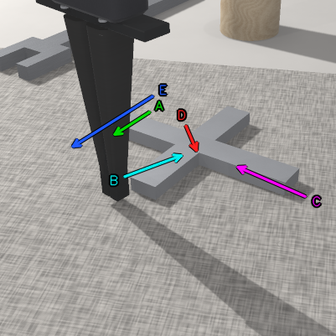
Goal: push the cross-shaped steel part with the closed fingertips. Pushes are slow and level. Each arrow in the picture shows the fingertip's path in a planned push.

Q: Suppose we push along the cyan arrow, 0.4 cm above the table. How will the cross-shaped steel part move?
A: It slides, and turns counterclockwise by about 10° (seen from above).
